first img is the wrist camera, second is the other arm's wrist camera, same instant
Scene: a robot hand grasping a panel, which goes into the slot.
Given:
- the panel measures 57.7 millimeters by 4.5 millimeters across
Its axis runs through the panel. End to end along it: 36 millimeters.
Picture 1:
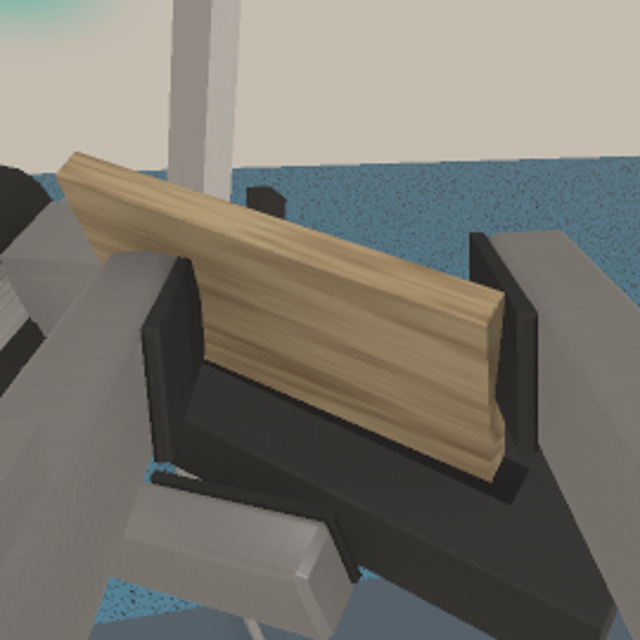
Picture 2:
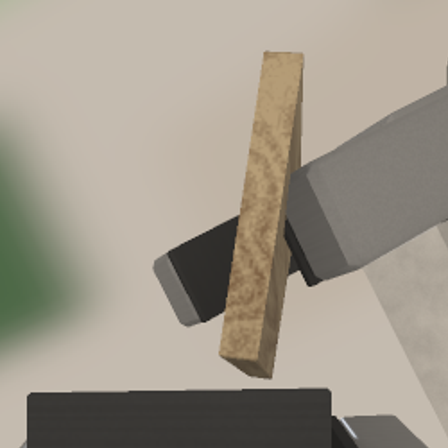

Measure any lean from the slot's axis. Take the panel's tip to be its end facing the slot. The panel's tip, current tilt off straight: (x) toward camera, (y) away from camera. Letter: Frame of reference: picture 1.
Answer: y

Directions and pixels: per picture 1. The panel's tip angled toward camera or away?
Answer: away

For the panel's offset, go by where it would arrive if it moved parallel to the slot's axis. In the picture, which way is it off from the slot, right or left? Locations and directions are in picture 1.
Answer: left

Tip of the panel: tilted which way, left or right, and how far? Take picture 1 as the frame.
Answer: 5° to the right

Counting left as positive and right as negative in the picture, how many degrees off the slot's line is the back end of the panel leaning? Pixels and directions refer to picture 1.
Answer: 5°

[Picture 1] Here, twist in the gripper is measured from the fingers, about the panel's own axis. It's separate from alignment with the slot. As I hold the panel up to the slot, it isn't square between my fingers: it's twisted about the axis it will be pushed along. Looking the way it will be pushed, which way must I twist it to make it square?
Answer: Counterclockwise
